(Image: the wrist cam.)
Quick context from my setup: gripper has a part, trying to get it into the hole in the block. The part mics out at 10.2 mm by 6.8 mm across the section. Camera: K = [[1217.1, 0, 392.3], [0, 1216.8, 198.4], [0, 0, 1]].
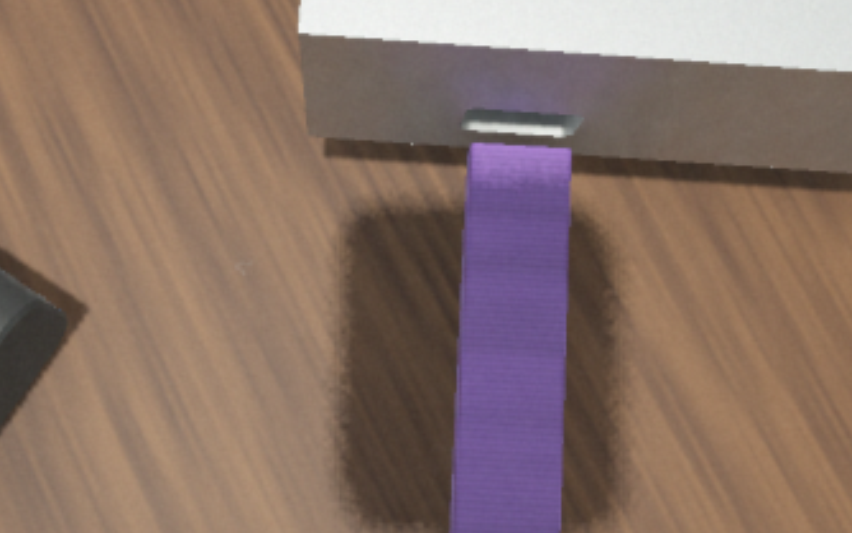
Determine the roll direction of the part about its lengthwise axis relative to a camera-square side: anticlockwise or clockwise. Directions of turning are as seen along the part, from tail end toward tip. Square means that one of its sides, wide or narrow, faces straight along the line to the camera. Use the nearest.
Clockwise

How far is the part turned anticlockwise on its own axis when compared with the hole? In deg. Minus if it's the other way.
2

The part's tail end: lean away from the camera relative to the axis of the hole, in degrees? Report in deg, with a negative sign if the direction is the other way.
0

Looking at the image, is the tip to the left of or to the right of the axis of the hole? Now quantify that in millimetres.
0 mm

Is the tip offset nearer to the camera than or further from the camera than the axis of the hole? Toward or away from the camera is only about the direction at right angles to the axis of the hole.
Further
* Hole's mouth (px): (520, 122)
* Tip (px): (518, 153)
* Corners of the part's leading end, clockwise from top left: (471, 142), (572, 148), (562, 164), (466, 158)
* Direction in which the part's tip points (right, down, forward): [0.06, -0.98, 0.20]
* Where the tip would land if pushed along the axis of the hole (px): (518, 135)
